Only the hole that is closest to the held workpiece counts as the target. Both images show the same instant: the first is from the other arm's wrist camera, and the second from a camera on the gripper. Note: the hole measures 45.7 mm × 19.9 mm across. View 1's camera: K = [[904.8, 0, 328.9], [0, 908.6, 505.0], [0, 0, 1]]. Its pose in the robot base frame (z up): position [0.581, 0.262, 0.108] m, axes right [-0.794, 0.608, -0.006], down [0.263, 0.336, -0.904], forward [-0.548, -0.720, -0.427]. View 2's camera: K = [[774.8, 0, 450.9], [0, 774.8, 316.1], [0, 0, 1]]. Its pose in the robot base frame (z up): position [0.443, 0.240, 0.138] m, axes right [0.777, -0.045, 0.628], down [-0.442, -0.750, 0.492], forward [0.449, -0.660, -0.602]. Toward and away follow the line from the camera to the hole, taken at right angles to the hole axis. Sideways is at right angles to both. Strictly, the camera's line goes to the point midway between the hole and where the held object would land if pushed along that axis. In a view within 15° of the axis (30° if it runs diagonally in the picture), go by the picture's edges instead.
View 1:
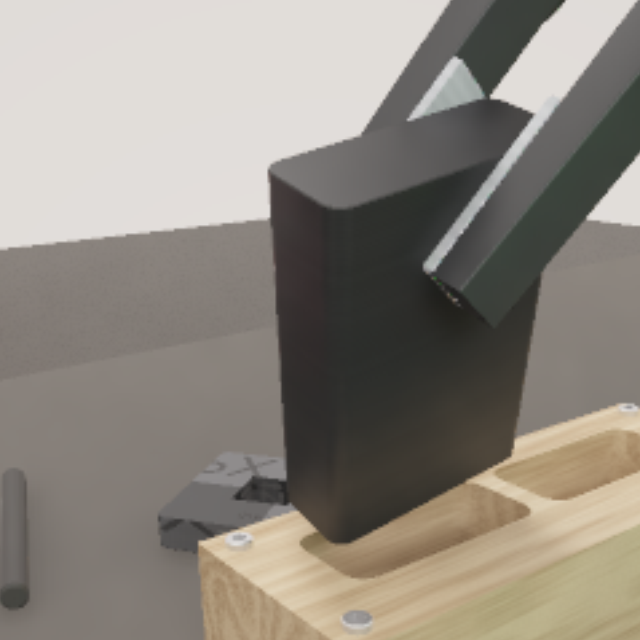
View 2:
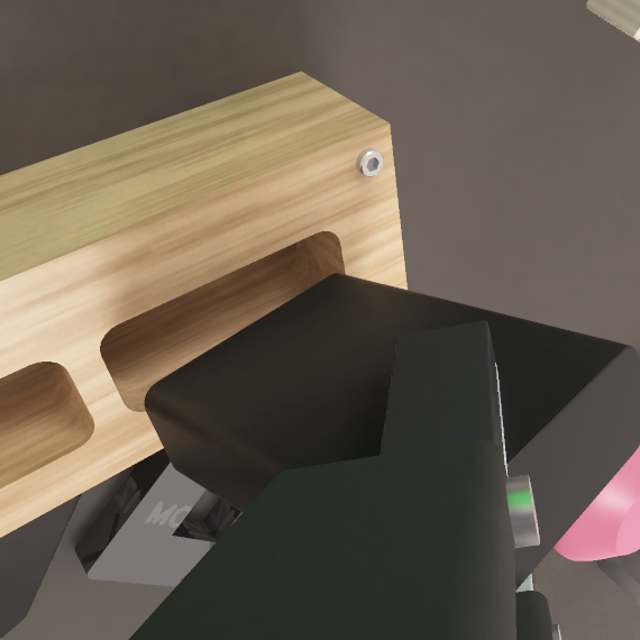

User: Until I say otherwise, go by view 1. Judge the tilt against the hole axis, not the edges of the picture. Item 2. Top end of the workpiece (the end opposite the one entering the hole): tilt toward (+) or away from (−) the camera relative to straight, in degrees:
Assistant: 18.3°
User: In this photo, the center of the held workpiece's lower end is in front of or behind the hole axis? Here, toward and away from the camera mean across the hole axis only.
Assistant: Behind
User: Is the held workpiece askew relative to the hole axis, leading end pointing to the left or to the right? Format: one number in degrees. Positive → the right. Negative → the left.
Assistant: -1.3
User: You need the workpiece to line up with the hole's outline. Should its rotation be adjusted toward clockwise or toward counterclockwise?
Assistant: It should be adjusted toward counterclockwise.
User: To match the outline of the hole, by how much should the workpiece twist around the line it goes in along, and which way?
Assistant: Anticlockwise, 1.7°.
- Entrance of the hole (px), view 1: x=419, y=525
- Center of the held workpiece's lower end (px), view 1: x=402, y=473
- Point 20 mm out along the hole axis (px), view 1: x=423, y=425
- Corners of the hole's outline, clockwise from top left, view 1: x=290, y=540, x=467, y=479, x=540, y=511, x=359, y=584
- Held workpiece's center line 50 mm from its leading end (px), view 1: x=417, y=224
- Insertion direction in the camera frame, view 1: [0.01, 0.90, 0.43]
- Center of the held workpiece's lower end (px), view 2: x=266, y=366
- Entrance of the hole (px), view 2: x=237, y=319
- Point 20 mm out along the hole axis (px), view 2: x=293, y=379
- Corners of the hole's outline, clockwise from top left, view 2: x=91, y=336, x=337, y=223, x=351, y=306, x=132, y=420
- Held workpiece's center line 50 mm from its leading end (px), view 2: x=483, y=455
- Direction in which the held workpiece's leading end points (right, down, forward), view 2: [-0.74, -0.20, 0.65]
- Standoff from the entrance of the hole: 8.9 mm
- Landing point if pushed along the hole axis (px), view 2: x=243, y=341
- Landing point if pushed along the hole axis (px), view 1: x=401, y=515
